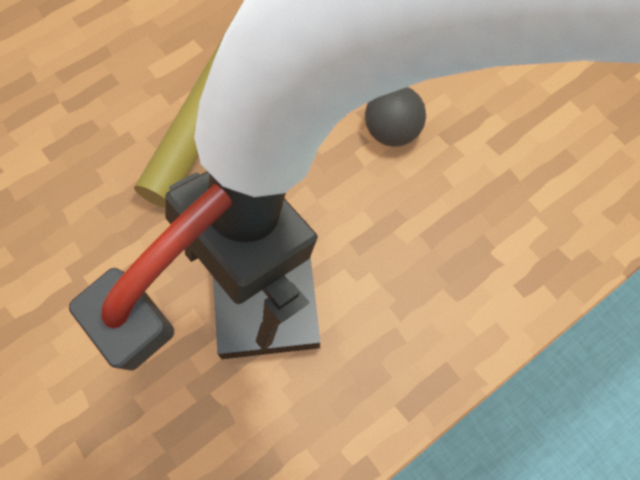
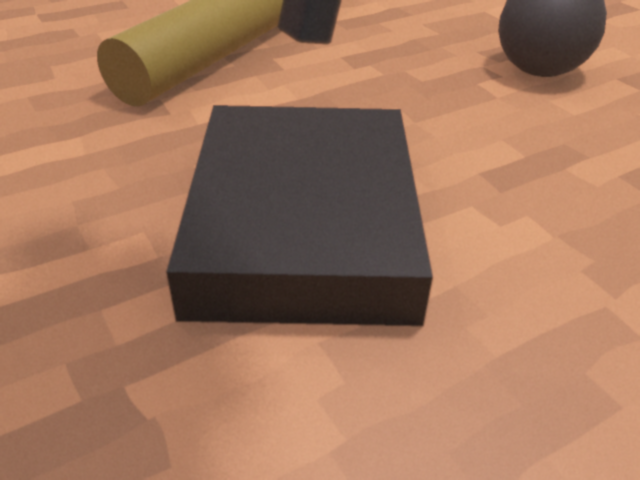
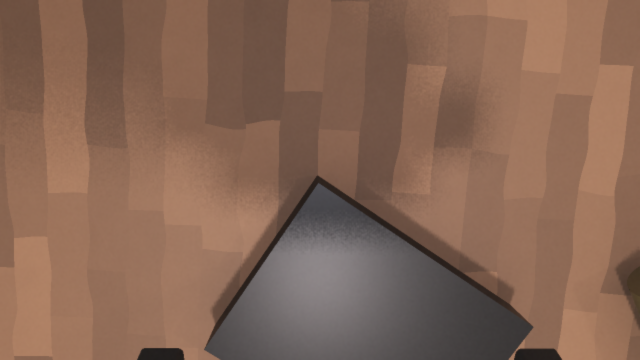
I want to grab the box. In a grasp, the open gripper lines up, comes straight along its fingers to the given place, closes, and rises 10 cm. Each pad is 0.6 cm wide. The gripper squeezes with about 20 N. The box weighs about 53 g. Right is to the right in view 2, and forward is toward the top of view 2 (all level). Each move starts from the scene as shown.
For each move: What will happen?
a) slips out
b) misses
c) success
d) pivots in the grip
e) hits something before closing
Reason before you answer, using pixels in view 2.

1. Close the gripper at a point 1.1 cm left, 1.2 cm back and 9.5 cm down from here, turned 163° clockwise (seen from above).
Open fingertips: (134, 235) and (282, 337)
Their height above the table: 1.1 cm
Way in: clear.
The fingers overlap it by 1.3 cm from their tips.
They meet a corner or a slope.
That's too steep for friction to hold.
Answer: a

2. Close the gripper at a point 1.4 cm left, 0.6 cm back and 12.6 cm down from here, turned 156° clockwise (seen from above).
Open fingertips: (135, 291) and (286, 375)
Their height above the table: -2.0 cm
Way in: a finger hits the table at (105, 267).
Answer: e
